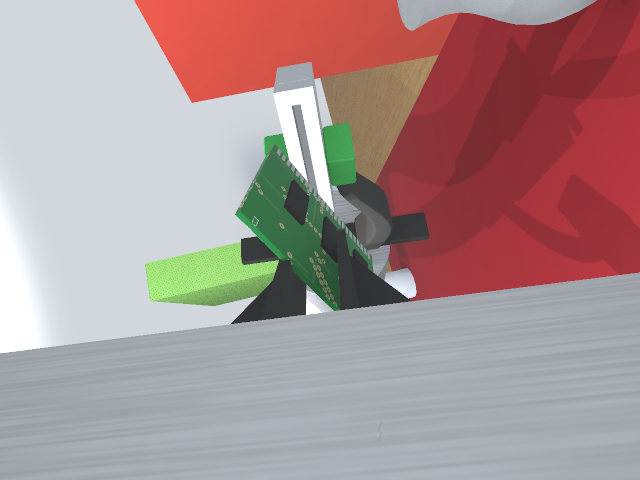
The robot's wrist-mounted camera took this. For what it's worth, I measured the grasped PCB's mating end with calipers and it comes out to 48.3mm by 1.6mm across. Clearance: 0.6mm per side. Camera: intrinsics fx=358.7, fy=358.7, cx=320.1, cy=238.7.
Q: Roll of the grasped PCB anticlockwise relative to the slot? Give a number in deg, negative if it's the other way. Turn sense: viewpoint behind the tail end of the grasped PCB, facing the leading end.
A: 30

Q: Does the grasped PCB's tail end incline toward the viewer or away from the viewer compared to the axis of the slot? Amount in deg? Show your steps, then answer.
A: If it were straight, the grasped PCB would be seen about 37° from end-on
It's seen about 28° from end-on
Its tail end leans 37 - 28 = 9° toward the viewer, so its leading end points away from the viewer
So: toward, 9°

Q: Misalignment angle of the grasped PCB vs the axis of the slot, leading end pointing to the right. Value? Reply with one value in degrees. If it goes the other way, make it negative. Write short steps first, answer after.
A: Leading end at (325, 205)
30 mm back along its center line: (319, 263)
If it were straight, that would be at (330, 277)
The difference has a component of 10.8 px to the left
At about 4.09 px/mm, that's 10.8 / 4.09 = 2.6 mm
Its tail end leans asin(2.6 / 30) = 5° that way, so its leading end points to the right
So: 5

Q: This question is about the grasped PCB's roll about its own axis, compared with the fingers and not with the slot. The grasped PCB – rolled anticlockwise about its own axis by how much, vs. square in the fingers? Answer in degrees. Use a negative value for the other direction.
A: 29
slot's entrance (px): (310, 175)
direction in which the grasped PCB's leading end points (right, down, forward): [0.06, -0.55, 0.84]
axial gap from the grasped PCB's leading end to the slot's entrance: 17.6 mm
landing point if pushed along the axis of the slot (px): (323, 175)
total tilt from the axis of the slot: 10°
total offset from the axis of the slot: 4.4 mm
